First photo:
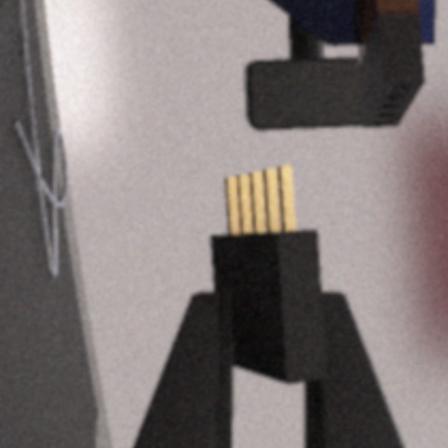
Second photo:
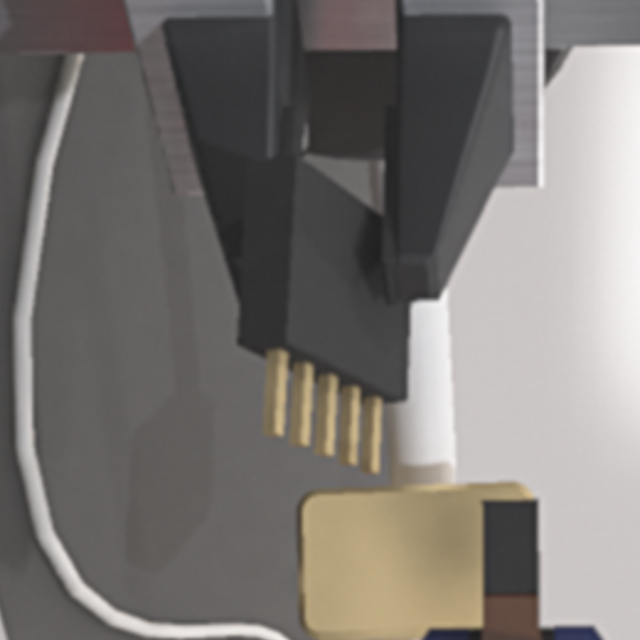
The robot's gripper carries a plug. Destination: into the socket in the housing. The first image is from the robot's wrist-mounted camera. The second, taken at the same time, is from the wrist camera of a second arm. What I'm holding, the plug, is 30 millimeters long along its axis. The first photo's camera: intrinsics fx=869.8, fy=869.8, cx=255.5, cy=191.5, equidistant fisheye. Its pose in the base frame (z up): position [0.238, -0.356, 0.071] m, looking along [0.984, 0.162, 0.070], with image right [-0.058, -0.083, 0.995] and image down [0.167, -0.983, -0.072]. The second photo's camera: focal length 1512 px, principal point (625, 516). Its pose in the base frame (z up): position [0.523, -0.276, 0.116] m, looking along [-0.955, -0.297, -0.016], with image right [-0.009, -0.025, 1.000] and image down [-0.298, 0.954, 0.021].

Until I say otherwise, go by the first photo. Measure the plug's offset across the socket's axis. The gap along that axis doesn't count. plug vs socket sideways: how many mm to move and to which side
21 mm, right
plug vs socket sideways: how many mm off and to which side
21 mm, left
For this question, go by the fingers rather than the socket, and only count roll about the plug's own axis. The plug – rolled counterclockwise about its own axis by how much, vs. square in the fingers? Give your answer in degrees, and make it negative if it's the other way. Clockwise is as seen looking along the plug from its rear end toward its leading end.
-24
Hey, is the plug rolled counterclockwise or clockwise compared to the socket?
Clockwise
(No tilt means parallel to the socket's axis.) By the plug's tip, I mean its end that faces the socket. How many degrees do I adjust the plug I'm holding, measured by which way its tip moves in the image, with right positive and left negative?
2°
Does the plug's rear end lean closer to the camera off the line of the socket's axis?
No
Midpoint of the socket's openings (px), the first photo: (391, 106)
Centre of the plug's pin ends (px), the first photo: (255, 172)
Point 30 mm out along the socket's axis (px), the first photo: (401, 307)
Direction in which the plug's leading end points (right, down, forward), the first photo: [-0.07, -1.00, 0.04]
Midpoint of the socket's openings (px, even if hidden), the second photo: (511, 535)
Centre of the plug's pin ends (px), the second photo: (323, 454)
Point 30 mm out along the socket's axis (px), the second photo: (509, 290)
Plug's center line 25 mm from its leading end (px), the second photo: (334, 240)
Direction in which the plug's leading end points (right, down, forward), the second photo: [-0.01, 0.98, -0.18]
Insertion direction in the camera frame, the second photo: [0.03, 0.95, -0.30]
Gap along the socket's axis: 9 mm
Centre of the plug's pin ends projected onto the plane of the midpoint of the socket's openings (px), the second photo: (321, 533)
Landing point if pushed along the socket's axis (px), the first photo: (253, 113)
